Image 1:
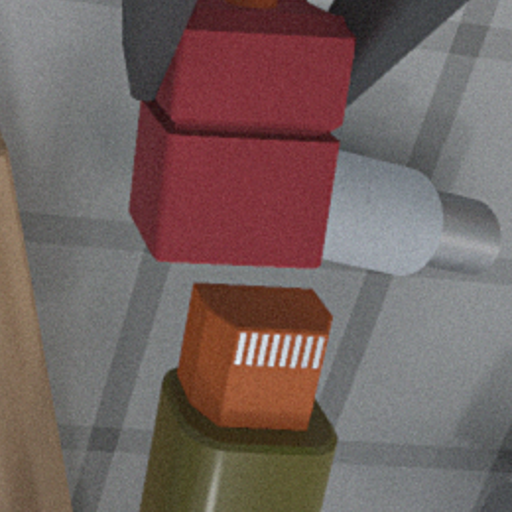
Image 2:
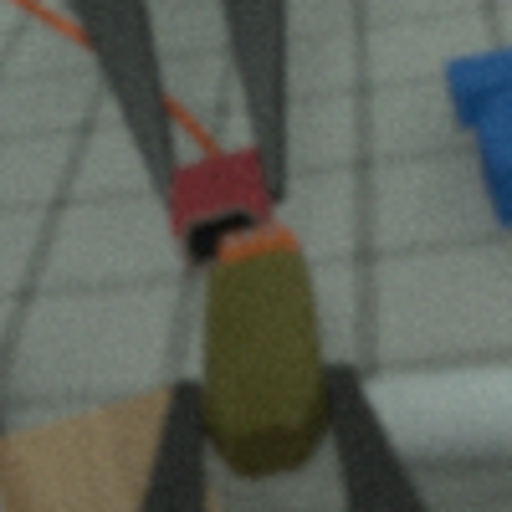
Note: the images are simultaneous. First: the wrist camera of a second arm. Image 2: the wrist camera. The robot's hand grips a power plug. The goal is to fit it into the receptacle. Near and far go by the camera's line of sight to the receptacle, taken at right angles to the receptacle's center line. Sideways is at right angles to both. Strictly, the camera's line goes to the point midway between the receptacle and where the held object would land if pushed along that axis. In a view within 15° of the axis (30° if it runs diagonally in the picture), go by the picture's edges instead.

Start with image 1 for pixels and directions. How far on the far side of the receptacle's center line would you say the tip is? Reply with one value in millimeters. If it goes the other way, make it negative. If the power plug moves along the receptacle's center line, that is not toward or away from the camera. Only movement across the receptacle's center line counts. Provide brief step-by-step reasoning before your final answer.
Image 1: tip at (268,306), receptacle at (219,240)
Image 2: tip at (258,247), receptacle at (223,236)
Let g be the gap along the axis, d the offset away from image 1's camera, and s the offset to the right in image 1
s ≈ 5.3 mm
In image 1 it looks 5.4 mm out along the axis: 0.91 g - 0.41 d + 0.01 s = 5.4
In image 2 it looks 1.8 mm out along the axis: 0.45 g + 0.67 d - 0.59 s = 1.8
Solving: g = 7.1 mm, d = 2.6 mm
Answer: 2.6
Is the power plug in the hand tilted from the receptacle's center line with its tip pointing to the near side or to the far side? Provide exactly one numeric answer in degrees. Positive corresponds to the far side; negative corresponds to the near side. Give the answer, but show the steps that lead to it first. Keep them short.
Tip at (268,306)
20 mm back along its center line: (234,469)
If it were straight, that would be at (243,480)
The difference has a component of 7.5 px to the far side
At about 6.18 px/mm, that's 7.5 / 6.18 = 1.2 mm
Its rear end leans asin(1.2 / 20) = 3° that way, so its tip points to the near side
Answer: -3
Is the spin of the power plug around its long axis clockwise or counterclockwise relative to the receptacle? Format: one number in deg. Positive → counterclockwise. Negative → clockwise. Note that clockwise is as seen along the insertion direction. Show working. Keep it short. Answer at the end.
Across its tip, its midline runs from (205,303) to (330,309)
Matched to the receptacle, that would run from (205,302) to (330,310)
So it's rolled about 1° clockwise
Answer: -1
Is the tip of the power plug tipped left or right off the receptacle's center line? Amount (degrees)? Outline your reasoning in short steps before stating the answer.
Tip at (268,306)
20 mm back along its center line: (234,469)
If it were straight, that would be at (243,480)
The difference has a component of 10.1 px left
At about 10.41 px/mm, that's 10.1 / 10.41 = 1.0 mm
Its rear end leans asin(1.0 / 20) = 3° that way, so its tip points right
Answer: 3° right
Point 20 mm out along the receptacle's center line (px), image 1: (195,420)
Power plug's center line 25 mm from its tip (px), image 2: (262,337)
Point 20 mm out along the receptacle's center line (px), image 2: (222,295)
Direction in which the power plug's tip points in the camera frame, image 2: [0.05, -0.32, 0.95]
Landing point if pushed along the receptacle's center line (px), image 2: (257,228)
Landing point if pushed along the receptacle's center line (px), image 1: (277,241)
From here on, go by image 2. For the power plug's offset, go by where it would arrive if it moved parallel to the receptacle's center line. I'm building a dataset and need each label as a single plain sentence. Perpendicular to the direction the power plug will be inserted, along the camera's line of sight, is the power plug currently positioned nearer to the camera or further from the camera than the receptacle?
It is positioned nearer to the camera.
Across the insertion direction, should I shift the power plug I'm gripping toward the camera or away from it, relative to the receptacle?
I should shift it away from the camera.
